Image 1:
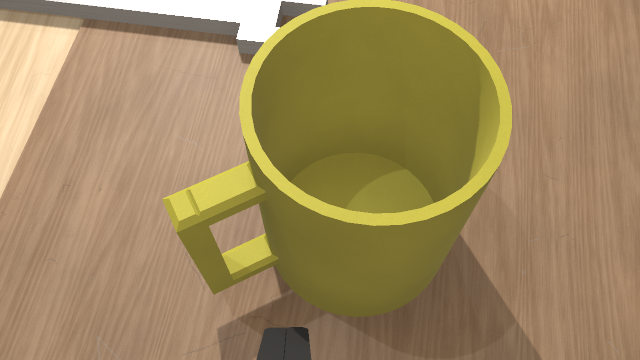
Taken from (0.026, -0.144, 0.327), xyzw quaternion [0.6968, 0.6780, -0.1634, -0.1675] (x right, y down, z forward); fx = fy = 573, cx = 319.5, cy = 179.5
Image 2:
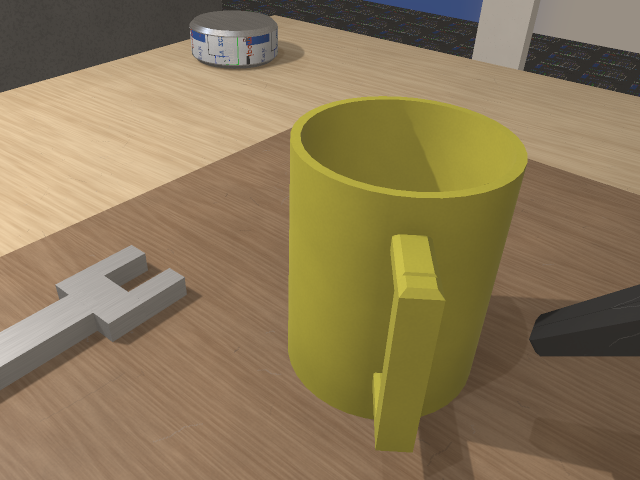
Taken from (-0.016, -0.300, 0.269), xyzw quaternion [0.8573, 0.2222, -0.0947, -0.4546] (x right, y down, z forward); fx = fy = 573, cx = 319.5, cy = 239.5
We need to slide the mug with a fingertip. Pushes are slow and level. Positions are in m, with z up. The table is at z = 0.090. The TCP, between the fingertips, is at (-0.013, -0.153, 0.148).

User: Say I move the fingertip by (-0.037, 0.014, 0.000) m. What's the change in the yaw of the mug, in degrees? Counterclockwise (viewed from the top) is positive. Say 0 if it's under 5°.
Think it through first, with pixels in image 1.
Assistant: The push goes from (286, 333) to (329, 222).
In image 1, it goes mostly up.
The center of mass is at (348, 191). Projected to the push's height, it's at (350, 172).
The push's line passes through the center of mass.
Pushing up, through the center of mass, slides it with almost no turn.
Answer: 0
